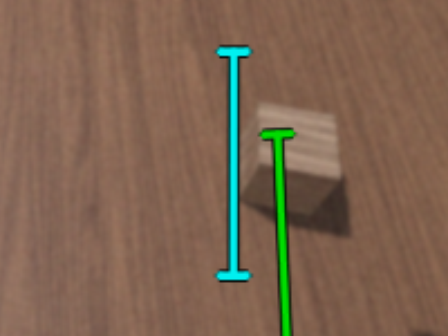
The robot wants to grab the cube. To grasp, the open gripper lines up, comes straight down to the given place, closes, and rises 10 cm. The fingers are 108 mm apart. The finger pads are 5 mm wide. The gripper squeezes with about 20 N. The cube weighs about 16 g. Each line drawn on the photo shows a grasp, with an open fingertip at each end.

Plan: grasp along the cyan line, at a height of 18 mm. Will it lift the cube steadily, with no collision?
No.
